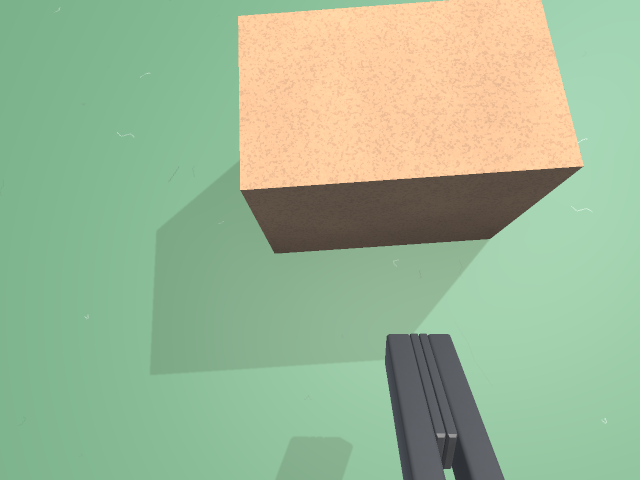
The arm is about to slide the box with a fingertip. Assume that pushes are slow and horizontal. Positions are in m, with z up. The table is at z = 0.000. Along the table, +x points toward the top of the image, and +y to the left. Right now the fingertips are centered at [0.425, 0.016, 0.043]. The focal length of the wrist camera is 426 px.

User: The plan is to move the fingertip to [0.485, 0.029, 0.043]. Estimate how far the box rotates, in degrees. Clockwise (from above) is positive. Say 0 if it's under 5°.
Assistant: 9

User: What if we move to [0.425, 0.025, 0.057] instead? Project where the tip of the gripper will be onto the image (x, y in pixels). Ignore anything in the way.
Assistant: [389, 346]

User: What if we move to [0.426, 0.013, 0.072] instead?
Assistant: [456, 338]

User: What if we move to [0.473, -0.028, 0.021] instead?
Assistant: [518, 212]

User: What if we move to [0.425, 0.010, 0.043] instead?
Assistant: [436, 348]
